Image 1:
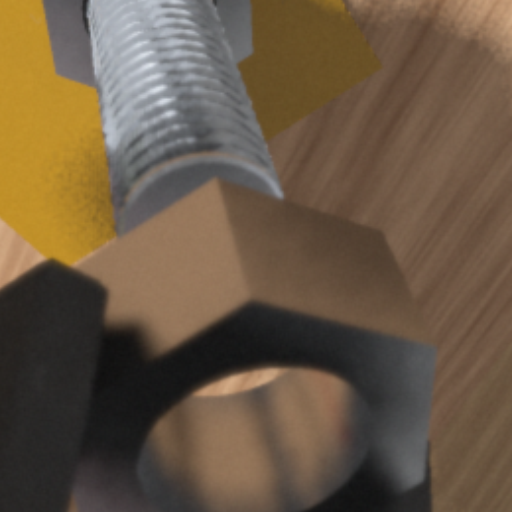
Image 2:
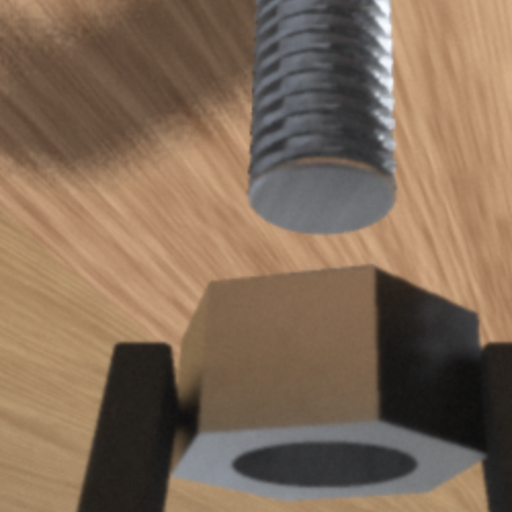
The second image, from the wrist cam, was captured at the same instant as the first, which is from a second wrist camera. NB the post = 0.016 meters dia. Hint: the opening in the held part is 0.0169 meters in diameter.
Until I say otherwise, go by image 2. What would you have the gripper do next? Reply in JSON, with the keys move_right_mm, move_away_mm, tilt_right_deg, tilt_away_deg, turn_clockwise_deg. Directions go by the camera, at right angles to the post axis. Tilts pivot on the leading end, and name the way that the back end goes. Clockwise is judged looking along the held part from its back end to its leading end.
{"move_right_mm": -0.4, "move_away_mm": -0.1, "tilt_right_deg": 0, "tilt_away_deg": 0, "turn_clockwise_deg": 0}
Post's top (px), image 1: (205, 227)
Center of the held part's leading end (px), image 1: (227, 323)
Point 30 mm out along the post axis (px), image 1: (271, 490)
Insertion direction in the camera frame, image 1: [-0.28, -0.59, 0.76]
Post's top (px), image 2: (322, 203)
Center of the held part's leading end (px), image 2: (325, 324)
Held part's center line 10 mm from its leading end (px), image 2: (325, 426)
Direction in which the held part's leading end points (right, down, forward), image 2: [-0.01, -0.87, 0.50]
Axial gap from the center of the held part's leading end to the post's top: 13.3 mm
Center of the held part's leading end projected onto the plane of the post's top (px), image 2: (326, 203)
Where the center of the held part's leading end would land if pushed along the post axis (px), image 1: (202, 224)
